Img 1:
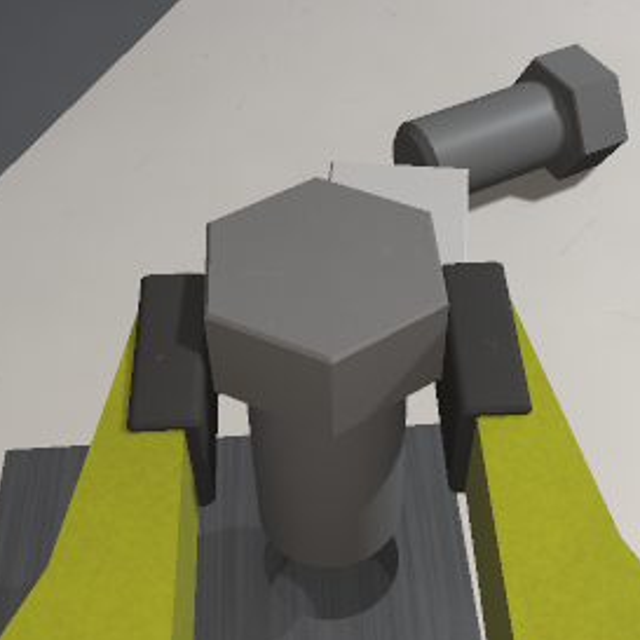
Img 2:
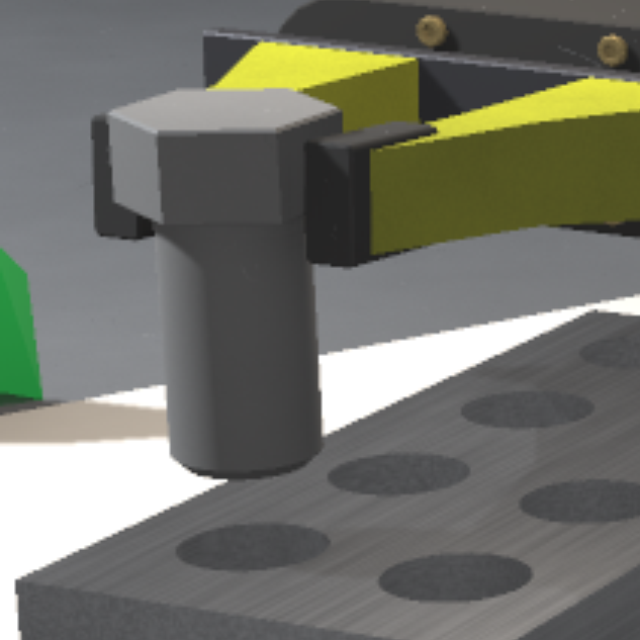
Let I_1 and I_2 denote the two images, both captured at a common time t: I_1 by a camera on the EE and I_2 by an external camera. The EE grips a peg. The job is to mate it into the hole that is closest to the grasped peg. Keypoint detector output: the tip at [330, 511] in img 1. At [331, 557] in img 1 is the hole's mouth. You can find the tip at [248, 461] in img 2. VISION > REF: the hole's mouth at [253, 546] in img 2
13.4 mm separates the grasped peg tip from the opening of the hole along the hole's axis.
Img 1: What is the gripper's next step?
It's lined up and straight, so slide it straight in.
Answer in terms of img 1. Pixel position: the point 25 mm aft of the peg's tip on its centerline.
[327, 409]
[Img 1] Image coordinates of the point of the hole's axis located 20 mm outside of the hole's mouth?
[329, 487]
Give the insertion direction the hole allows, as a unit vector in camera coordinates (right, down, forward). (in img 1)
[-0.01, 0.71, 0.71]
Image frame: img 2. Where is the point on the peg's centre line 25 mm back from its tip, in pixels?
[237, 299]
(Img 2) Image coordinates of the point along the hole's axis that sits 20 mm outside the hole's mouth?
[245, 419]
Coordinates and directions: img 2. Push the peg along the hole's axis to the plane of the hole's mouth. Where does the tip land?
[253, 546]
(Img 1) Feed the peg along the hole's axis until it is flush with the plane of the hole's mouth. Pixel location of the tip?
[331, 557]
